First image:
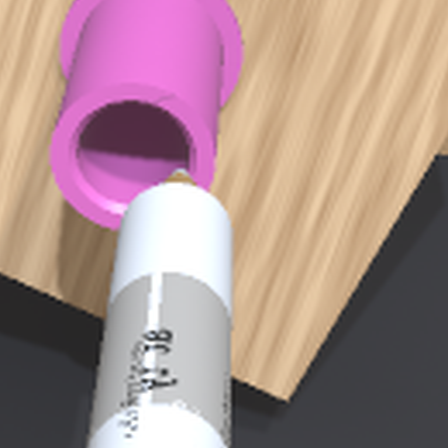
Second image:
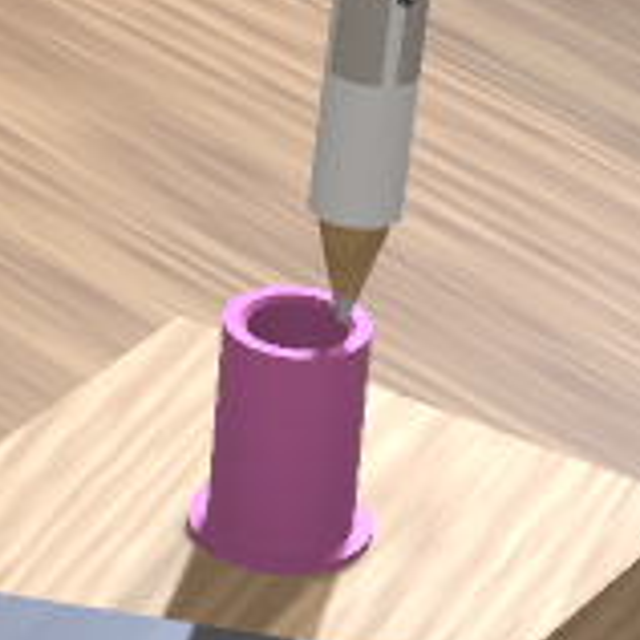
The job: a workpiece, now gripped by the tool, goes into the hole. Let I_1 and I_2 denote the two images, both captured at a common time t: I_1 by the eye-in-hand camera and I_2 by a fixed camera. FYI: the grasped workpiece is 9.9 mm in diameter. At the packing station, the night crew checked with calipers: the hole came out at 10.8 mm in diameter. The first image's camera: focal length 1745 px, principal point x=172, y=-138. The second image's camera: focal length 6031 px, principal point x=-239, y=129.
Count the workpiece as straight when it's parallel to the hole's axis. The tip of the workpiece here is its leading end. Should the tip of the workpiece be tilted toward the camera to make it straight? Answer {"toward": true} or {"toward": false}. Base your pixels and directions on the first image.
{"toward": true}
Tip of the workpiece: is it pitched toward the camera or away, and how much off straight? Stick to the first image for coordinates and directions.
Away, 4.0°
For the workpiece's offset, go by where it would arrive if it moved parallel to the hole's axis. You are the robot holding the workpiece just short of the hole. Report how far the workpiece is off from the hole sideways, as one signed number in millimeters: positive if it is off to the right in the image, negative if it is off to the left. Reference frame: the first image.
+5 mm
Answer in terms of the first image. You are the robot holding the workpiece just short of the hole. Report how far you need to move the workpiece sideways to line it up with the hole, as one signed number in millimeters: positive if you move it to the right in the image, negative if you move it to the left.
-5 mm
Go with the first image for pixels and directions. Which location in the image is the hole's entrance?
x=132, y=158
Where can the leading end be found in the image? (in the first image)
x=180, y=172
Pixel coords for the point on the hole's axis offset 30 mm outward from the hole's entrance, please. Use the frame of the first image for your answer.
x=101, y=342
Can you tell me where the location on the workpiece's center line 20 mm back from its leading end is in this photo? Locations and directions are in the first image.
x=172, y=275
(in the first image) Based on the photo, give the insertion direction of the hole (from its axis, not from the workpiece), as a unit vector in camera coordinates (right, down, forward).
[0.06, -0.32, 0.95]
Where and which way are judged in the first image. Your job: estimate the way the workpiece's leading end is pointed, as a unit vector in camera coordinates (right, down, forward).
[0.04, -0.25, 0.97]
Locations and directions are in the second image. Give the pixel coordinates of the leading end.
x=342, y=320
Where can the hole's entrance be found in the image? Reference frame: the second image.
x=297, y=321
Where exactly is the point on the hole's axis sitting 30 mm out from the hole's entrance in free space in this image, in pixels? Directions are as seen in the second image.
x=320, y=65
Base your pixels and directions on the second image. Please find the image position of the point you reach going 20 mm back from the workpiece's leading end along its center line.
x=363, y=144
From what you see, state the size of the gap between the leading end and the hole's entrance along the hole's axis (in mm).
1
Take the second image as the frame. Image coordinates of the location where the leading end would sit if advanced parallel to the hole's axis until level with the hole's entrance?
x=341, y=330
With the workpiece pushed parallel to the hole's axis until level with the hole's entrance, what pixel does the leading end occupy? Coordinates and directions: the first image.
x=181, y=166
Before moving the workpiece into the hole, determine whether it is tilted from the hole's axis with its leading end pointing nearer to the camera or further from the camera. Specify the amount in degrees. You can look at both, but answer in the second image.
3.8° nearer
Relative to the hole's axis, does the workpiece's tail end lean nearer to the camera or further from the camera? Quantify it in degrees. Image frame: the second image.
3.8° further
